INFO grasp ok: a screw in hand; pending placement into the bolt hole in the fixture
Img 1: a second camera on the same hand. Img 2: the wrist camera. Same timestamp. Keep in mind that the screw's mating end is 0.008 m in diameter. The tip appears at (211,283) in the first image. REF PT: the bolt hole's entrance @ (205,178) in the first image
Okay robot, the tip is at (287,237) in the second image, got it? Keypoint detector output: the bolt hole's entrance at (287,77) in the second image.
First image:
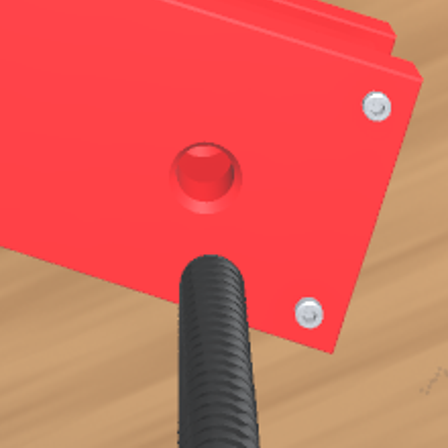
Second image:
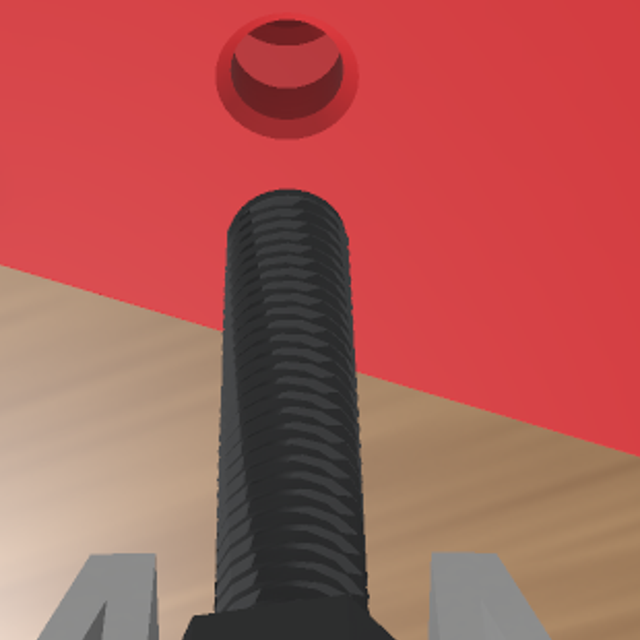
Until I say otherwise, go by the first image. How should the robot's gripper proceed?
It's lined up and straight, so slide it straight in.
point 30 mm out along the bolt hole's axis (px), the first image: (213,325)
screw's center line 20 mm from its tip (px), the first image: (217,420)
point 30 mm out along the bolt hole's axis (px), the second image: (287,304)
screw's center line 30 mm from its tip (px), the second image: (291,550)
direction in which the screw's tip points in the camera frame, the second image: [-0.01, -0.43, 0.90]
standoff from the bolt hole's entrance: 0.023 m
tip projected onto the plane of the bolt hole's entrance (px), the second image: (287,74)
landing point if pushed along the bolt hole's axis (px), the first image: (205,179)
